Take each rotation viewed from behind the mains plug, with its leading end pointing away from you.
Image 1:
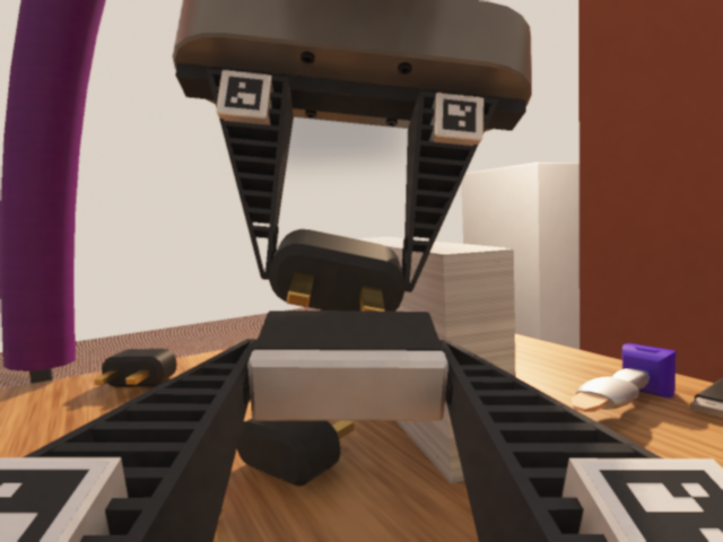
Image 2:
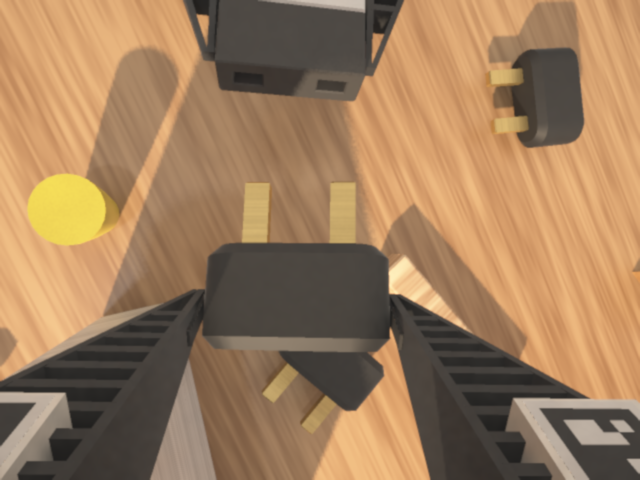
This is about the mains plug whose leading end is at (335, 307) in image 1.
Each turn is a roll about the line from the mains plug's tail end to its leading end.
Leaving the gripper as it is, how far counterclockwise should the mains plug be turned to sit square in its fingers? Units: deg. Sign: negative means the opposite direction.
-7
